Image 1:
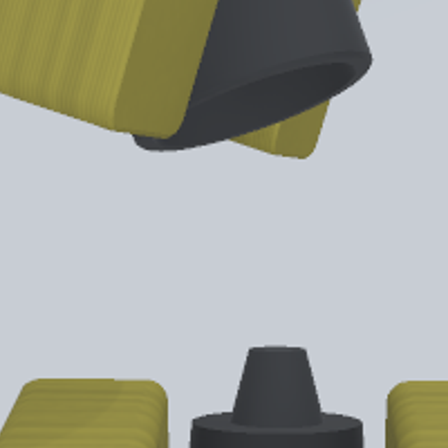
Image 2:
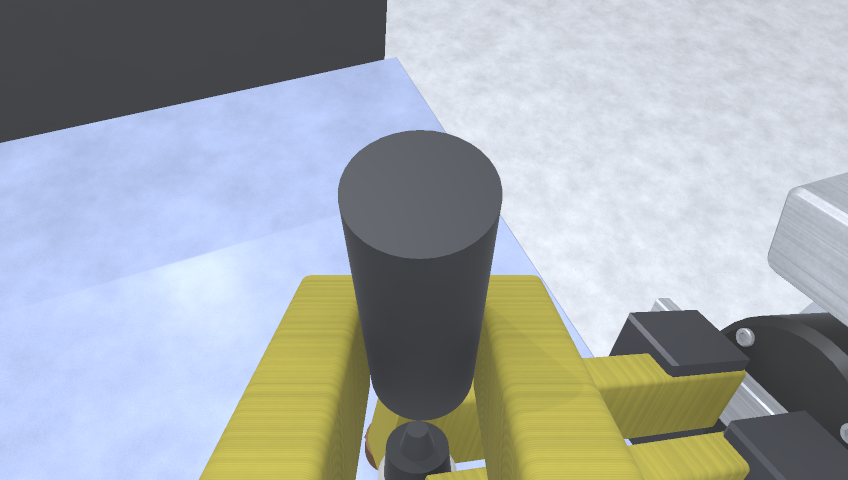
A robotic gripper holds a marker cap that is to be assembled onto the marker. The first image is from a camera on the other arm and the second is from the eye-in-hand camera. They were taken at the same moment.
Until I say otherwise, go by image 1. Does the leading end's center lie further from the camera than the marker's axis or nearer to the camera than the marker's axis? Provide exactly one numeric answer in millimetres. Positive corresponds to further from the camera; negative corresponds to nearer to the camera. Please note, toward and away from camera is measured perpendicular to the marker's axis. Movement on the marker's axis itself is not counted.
0
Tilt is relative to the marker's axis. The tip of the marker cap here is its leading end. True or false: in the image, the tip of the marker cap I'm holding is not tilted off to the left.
True
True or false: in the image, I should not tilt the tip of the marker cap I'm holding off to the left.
False
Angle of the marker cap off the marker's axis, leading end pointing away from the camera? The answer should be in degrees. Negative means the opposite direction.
-8
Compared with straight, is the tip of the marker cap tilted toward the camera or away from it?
The tip is tilted 8° toward the camera.
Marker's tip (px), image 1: [277, 348]
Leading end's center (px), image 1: [255, 106]
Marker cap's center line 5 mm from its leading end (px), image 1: [231, 39]
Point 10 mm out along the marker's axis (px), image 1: [278, 206]
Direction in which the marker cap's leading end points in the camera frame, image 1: [0.33, 0.94, -0.06]
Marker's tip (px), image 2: [417, 428]
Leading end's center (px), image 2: [422, 370]
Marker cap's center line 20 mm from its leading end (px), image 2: [421, 315]
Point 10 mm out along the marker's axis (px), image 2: [417, 392]
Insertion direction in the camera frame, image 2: [0.00, 0.82, 0.58]
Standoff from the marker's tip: 17 mm
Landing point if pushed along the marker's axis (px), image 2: [422, 434]
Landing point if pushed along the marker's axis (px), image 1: [254, 349]
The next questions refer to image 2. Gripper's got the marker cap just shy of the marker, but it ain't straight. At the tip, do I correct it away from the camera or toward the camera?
Toward
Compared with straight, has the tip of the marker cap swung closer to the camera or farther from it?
farther
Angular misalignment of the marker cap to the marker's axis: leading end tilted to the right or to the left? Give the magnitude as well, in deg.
0 deg
